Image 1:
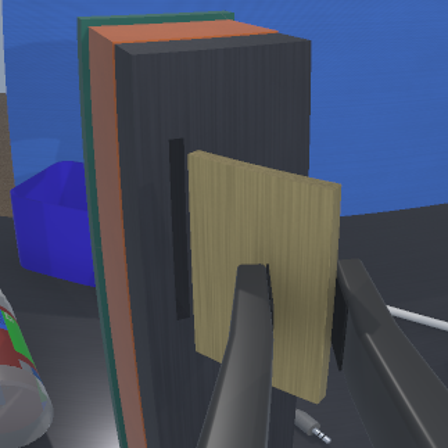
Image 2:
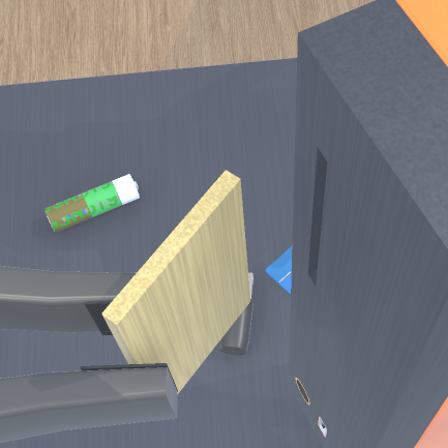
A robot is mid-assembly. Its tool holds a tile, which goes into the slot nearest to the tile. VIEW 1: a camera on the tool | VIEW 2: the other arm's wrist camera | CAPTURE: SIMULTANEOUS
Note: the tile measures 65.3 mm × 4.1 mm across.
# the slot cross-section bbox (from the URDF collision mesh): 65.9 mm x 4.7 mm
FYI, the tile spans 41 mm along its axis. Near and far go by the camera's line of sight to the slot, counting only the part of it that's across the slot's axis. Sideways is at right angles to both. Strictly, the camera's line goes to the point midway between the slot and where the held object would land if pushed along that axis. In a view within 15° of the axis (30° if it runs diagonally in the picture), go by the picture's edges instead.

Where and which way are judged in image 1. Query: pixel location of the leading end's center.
(195, 259)
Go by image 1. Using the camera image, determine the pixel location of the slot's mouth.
(179, 236)
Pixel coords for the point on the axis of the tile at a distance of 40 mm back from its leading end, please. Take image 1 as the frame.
(325, 306)
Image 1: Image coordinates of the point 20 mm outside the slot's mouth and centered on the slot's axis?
(204, 267)
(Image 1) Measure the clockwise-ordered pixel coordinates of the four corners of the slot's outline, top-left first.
(168, 139), (183, 137), (190, 317), (176, 320)
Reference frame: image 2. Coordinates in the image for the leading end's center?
(240, 244)
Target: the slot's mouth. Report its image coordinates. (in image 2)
(316, 226)
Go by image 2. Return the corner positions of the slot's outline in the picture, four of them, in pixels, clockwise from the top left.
(317, 146), (327, 162), (315, 286), (308, 273)
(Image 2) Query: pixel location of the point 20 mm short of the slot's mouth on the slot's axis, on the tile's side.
(247, 258)
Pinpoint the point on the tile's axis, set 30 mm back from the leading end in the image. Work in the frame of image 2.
(166, 335)
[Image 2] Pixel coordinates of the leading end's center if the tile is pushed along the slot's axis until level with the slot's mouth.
(311, 211)
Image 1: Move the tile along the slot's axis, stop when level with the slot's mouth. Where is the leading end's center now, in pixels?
(171, 228)
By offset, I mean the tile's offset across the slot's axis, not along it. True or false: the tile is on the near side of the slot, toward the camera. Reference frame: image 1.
True
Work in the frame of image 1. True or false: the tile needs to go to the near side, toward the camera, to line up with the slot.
False
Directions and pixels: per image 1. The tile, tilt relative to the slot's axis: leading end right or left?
left
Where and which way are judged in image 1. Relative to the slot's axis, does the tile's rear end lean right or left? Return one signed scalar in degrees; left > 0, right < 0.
-23
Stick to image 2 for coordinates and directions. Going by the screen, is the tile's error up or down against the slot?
The error is up on the screen.
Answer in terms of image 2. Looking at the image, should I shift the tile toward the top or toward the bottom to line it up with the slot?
Shift it toward the bottom of the image.
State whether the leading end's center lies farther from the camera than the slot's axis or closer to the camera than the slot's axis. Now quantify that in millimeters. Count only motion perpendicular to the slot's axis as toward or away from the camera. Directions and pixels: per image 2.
closer, 2 mm
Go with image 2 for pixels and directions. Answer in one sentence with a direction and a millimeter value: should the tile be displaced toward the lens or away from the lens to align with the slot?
It should be displaced 2 mm away from the lens.
